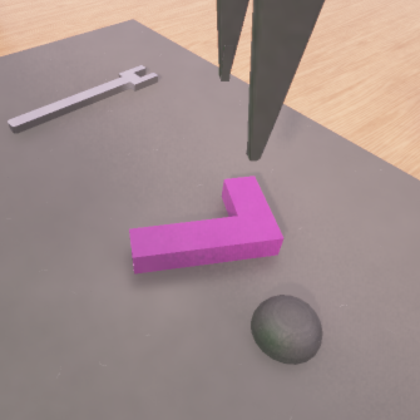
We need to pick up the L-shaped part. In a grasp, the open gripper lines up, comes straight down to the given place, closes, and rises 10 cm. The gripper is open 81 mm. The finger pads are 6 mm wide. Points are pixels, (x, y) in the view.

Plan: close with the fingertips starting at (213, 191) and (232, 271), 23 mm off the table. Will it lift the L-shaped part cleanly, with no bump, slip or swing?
No
